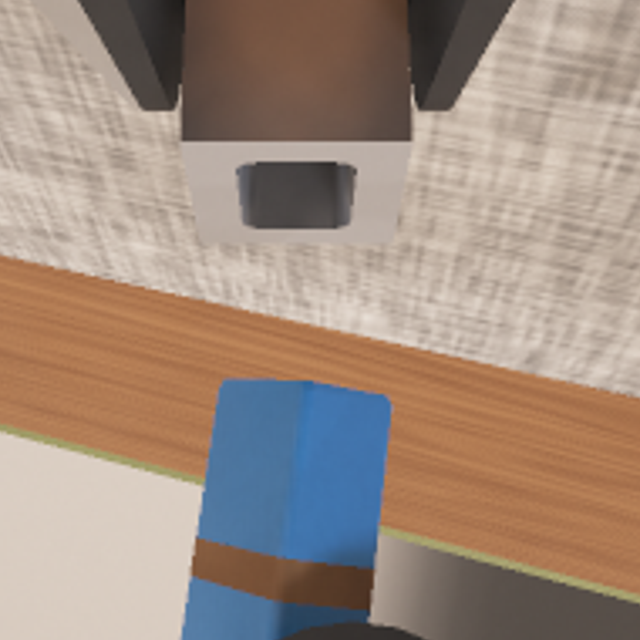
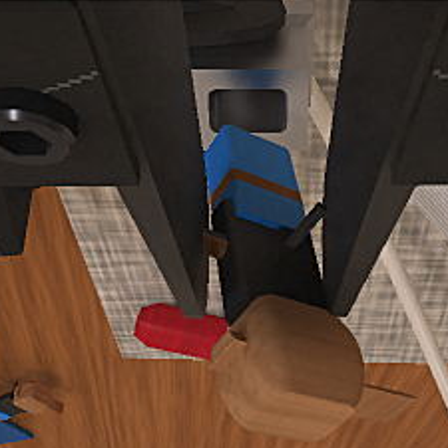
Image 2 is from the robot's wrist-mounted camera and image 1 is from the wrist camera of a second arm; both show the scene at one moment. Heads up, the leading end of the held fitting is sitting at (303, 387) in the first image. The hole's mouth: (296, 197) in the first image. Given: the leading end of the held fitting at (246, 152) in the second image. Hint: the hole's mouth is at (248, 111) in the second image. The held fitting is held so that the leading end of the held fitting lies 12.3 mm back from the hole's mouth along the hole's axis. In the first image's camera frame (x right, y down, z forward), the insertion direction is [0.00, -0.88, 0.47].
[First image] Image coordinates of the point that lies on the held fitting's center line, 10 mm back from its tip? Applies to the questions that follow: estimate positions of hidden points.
(280, 563)

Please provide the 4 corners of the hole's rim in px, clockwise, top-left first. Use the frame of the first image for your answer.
(235, 162), (357, 162), (350, 228), (242, 228)

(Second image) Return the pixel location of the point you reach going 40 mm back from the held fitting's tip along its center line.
(294, 390)

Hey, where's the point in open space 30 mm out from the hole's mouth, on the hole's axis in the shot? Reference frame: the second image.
(244, 230)

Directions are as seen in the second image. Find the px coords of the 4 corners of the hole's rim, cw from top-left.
(207, 89), (287, 89), (287, 133), (209, 133)

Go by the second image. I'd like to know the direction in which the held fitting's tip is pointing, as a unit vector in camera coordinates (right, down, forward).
[-0.14, -0.76, 0.63]

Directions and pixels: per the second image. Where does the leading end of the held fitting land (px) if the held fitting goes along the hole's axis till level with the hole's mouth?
(248, 109)

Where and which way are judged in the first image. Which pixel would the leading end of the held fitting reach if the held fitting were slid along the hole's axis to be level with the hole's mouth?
(302, 197)

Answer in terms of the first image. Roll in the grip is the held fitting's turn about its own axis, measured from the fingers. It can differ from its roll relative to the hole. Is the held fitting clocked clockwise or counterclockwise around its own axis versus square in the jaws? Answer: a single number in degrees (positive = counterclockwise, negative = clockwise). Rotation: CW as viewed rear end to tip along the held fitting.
-32

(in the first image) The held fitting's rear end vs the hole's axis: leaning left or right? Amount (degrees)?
Left, 8°

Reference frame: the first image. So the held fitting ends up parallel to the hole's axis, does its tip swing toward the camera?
No

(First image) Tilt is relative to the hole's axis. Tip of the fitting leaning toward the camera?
Yes

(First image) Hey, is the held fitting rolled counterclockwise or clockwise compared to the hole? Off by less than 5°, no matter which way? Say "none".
Clockwise

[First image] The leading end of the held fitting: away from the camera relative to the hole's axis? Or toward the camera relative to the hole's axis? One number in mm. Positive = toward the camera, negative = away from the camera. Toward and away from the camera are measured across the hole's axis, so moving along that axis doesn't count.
0.0

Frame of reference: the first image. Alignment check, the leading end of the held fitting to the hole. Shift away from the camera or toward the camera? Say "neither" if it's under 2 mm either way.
neither

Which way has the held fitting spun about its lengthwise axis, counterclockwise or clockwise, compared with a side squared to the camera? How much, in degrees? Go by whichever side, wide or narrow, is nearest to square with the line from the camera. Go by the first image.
Clockwise, 31°

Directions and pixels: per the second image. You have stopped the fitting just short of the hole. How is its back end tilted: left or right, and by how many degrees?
Right, 9°
